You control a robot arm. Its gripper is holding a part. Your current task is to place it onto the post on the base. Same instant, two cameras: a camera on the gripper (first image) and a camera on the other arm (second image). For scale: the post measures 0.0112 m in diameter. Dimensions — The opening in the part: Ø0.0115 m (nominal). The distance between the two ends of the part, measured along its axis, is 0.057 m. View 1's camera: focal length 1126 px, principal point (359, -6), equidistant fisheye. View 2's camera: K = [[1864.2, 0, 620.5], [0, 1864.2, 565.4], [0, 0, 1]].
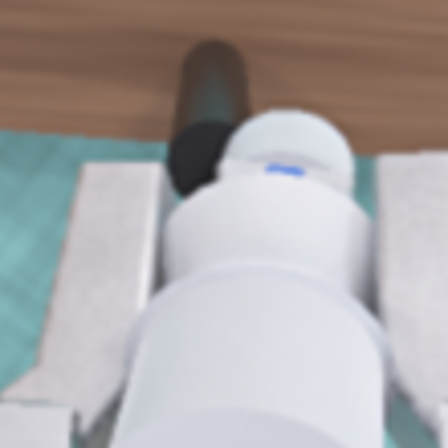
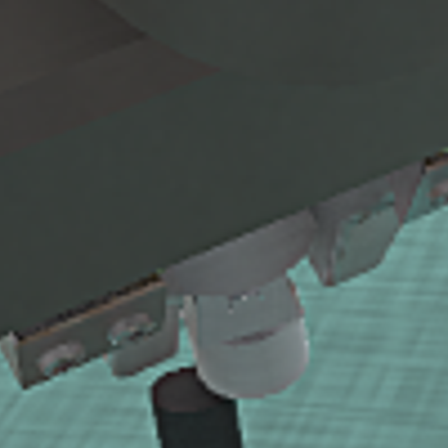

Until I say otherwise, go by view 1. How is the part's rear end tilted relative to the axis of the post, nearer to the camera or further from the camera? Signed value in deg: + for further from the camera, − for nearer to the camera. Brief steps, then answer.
If it were straight, the part would be seen about 16° from end-on
It's seen about 28° from end-on
Its rear end leans 28 - 16 = 12° further from the camera, so its leading end points nearer to the camera
Answer: 12
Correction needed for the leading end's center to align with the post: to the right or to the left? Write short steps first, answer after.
Leading end at (288, 168), post at (211, 165)
Gap along the axis ≈ 1.9 mm
Pushed straight on, it lands at (287, 164)
Its miss has a component of 75.3 px to the right
Scale that way ≈ 8.37 px/mm
Offset = 75.3 / 8.37 = 9.0 mm
Answer: left
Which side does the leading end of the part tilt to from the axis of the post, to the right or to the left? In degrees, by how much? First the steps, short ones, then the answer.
Leading end at (288, 168)
30 mm back along its center line: (268, 314)
If it were straight, that would be at (308, 253)
The difference has a component of 46.4 px to the left
At about 10.72 px/mm, that's 46.4 / 10.72 = 4.3 mm
Its rear end leans asin(4.3 / 30) = 8° that way, so its leading end points to the right
Answer: right, 8 degrees
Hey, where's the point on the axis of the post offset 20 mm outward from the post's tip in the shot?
(210, 216)
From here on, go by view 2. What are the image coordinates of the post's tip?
(191, 388)
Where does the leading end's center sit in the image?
(253, 358)
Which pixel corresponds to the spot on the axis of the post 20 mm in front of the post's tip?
(168, 257)
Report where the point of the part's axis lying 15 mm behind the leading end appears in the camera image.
(234, 279)
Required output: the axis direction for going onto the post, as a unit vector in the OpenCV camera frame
[0.00, 0.77, 0.63]
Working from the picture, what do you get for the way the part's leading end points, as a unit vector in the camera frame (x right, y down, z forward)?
[0.01, 0.59, 0.80]
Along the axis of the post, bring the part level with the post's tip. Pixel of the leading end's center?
(255, 370)
